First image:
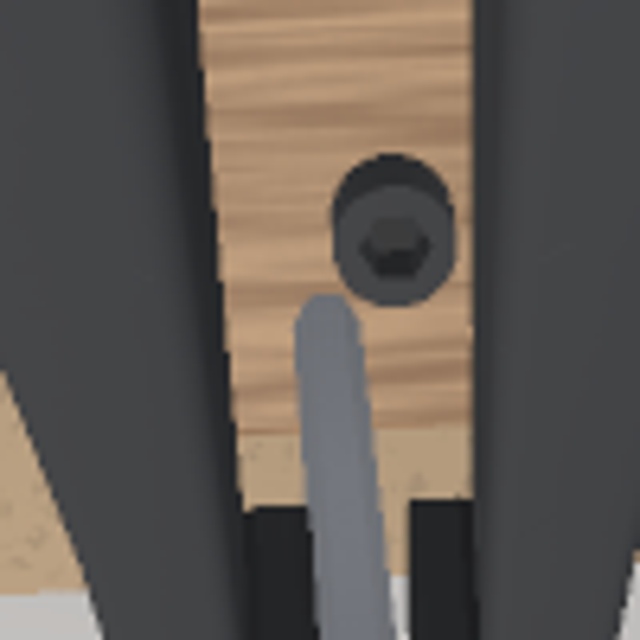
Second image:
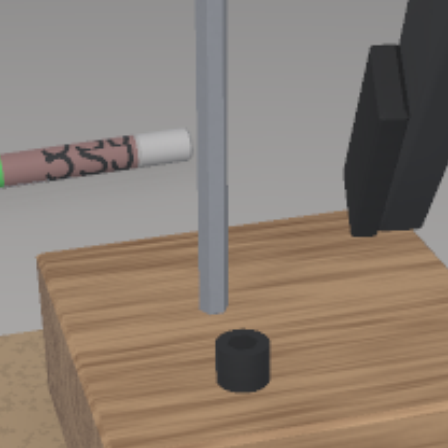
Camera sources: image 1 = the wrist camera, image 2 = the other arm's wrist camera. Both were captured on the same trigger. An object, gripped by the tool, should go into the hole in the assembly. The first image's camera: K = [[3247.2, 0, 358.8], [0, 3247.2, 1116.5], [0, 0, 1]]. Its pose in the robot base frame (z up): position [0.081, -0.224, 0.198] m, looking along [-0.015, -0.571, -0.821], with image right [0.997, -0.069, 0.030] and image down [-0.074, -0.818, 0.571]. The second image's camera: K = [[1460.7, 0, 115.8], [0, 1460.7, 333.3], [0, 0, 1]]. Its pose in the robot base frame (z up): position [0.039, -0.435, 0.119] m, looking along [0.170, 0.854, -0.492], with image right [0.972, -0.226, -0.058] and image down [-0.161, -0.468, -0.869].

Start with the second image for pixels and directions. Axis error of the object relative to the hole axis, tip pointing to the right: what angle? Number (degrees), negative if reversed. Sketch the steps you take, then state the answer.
Tip at [213, 308]
30 mm back along its center line: [211, 69]
If it were straight, that would be at [206, 67]
The difference has a component of 5.0 px to the right
At about 9.2 px/mm, that's 5.0 / 9.2 = 0.5 mm
Its tail end leans asin(0.5 / 30) = 1° that way, so its tip points to the left
Final answer: -1
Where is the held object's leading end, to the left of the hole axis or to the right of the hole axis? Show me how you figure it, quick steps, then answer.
Tip at [213, 308], hole at [242, 342]
Gap along the axis ≈ 6.1 mm
Pushed straight in, it lands at [214, 353]
Its miss has a component of 27.8 px to the left
Scale that way ≈ 8.22 px/mm
Offset = 27.8 / 8.22 = 3.4 mm
Final answer: left
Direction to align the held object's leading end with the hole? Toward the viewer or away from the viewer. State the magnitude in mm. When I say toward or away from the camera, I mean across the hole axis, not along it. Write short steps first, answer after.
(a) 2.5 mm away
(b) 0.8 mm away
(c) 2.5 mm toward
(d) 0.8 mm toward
The second image: tip at [213, 308], hole at [242, 342]
The first image: tip at [326, 321], hole at [395, 247]
Let g be the gap along the axis, d the offset away from the second image's camera, and s the offset to the right in the second image
s ≈ -3.4 mm
In the second image it looks 4.0 mm out along the axis: 0.87 g + 0.5 d + 0.01 s = 4.0
In the first image it looks 3.3 mm out along the axis: 0.34 g - 0.89 d + 0.3 s = 3.3
Solving: g = 6.1 mm, d = -2.5 mm
Final answer: a
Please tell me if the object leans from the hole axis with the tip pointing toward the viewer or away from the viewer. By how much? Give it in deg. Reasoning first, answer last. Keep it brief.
If it were straight, the object would be seen about 61° from end-on
It's seen about 60° from end-on
Its tail end leans 61 - 60 = 1° toward the viewer, so its tip points away from the viewer
Final answer: away, 1 degree
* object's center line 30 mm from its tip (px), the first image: [350, 582]
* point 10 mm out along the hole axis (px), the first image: [403, 316]
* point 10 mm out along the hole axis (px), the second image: [241, 269]
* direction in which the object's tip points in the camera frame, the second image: [0.04, 0.86, 0.51]
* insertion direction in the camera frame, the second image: [0.06, 0.87, 0.49]
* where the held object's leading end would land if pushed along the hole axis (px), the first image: [323, 279]
